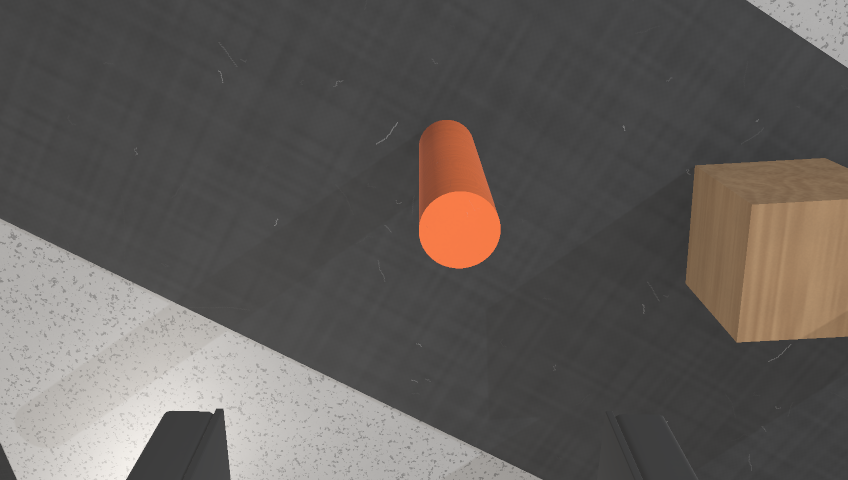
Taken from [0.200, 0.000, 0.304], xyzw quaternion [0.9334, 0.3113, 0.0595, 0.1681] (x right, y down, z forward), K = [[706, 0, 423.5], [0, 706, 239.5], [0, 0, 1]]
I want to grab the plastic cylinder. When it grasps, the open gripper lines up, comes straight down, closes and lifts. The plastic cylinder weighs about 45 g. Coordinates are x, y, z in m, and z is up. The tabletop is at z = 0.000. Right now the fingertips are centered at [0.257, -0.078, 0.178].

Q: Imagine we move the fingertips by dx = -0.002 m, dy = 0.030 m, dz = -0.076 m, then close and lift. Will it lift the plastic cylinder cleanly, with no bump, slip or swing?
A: Yes.
